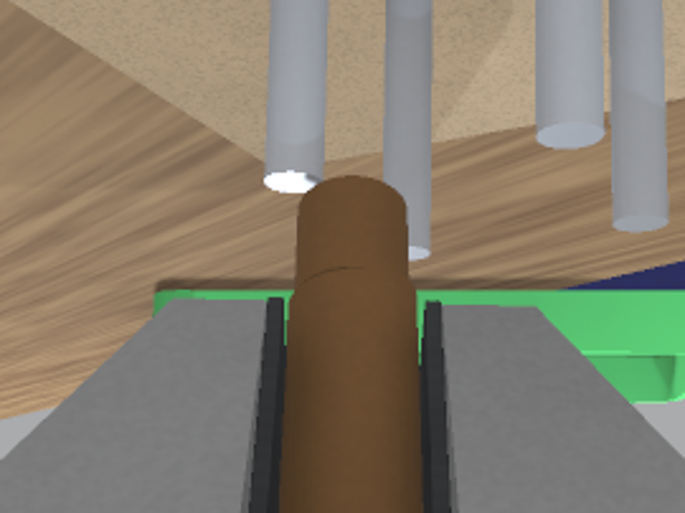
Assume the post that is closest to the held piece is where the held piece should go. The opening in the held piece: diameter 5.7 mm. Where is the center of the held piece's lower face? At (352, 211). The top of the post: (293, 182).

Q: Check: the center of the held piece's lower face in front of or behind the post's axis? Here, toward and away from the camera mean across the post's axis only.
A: behind

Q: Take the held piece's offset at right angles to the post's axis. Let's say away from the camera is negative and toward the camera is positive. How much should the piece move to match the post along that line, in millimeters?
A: +1.7 mm

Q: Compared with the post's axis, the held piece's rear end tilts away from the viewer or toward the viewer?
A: toward

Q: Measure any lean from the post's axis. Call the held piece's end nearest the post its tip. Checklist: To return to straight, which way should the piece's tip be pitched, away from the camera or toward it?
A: The tip should be pitched 22° toward the camera.
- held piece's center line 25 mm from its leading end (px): (350, 450)
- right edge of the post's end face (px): (323, 183)
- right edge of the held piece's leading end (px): (407, 212)
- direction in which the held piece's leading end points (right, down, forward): [0.00, -0.85, 0.52]
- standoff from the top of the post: 0.0019 m
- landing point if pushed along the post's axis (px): (353, 191)
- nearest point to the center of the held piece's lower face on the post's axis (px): (293, 203)
